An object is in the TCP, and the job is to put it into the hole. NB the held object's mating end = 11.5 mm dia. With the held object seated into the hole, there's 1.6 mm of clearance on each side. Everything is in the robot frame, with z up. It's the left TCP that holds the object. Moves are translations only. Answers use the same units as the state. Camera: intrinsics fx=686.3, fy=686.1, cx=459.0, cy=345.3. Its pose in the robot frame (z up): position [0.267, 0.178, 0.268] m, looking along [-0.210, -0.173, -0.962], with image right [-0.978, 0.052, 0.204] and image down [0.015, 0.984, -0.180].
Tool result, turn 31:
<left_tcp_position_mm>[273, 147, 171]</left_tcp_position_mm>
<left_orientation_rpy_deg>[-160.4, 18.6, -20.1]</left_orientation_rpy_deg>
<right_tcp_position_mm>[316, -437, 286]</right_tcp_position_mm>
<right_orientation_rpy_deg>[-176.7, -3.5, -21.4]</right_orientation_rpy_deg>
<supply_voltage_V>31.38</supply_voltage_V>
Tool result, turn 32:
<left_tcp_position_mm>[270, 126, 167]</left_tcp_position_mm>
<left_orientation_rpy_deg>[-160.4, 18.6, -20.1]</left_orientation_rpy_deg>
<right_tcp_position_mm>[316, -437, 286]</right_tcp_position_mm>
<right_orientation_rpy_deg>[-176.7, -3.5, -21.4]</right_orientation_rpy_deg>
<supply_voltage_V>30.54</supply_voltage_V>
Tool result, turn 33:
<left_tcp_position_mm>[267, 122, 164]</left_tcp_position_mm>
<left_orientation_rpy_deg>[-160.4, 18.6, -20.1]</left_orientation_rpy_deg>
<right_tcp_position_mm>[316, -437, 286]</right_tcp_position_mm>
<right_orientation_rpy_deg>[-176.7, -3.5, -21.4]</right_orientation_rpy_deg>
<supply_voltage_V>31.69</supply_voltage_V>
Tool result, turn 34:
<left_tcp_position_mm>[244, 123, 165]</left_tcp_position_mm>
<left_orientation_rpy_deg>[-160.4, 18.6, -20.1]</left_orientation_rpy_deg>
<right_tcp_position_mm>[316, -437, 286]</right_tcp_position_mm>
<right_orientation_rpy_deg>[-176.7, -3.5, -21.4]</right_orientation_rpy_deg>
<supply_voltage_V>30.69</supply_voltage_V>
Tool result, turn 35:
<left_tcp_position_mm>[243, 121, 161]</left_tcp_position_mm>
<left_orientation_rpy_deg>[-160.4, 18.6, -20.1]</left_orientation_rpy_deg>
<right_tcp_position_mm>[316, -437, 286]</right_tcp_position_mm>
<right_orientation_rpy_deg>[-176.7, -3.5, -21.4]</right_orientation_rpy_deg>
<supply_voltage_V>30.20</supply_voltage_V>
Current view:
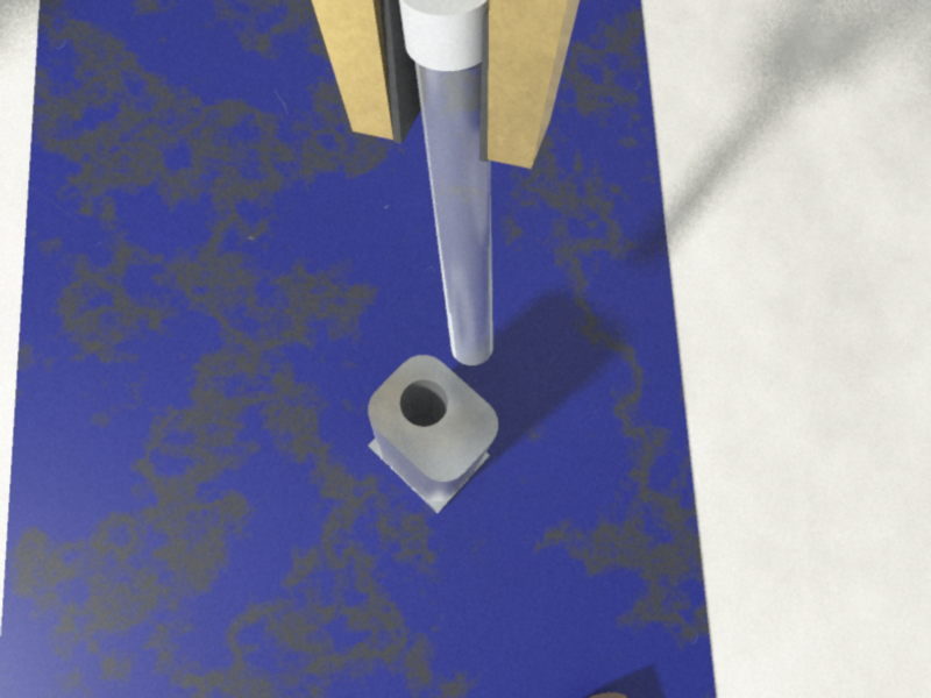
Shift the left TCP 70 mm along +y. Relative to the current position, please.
[0, 70, 0]
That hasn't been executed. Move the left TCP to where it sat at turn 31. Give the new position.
[273, 147, 171]
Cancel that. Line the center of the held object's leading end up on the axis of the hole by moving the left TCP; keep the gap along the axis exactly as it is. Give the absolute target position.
[257, 131, 161]
